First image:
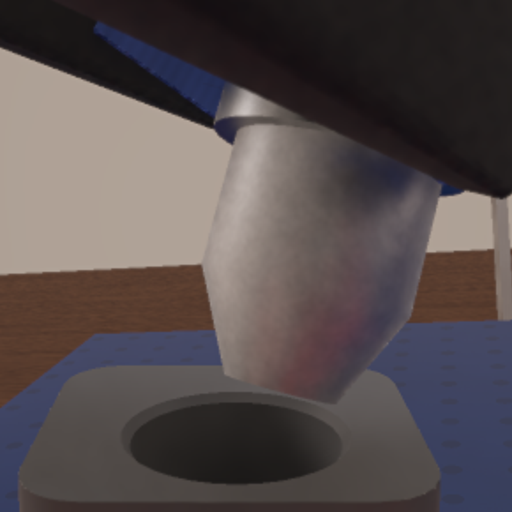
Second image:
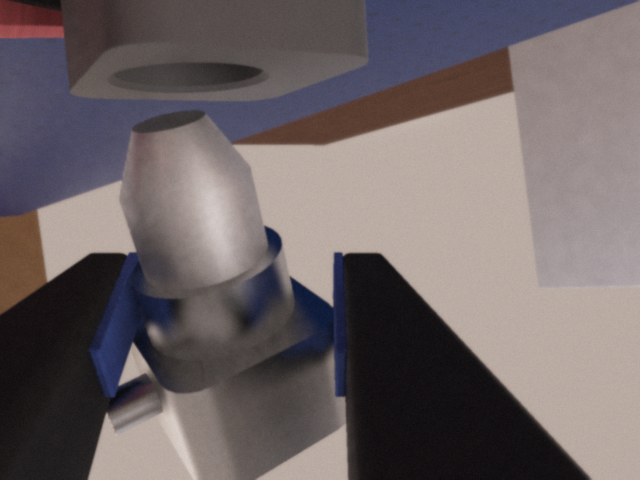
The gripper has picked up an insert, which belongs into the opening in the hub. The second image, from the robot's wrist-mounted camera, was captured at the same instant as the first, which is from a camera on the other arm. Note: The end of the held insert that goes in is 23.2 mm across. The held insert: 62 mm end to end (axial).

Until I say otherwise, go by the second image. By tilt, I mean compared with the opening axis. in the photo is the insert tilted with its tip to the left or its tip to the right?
left
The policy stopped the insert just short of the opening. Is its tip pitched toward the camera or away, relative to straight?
Its tip is pitched toward the camera.
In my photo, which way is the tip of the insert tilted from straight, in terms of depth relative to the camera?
Toward the camera
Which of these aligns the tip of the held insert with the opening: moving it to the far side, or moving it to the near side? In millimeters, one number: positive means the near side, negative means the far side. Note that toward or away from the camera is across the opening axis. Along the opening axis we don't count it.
3.6
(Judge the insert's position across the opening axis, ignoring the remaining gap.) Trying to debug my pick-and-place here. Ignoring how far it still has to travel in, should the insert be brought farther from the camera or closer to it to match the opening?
Closer
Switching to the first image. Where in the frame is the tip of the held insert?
[279, 388]
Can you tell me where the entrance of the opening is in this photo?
[236, 432]
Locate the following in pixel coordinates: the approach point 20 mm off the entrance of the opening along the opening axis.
[236, 255]
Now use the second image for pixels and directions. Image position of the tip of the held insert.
[168, 121]
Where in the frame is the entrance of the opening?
[190, 79]
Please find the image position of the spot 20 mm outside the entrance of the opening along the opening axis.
[200, 203]
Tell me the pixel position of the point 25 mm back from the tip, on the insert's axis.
[205, 252]
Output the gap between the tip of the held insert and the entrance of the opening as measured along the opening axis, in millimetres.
6.0
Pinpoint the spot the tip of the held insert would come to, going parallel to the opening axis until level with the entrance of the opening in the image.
[165, 84]
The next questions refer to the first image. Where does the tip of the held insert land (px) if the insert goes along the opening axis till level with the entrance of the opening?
[279, 442]
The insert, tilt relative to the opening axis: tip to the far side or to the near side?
near side
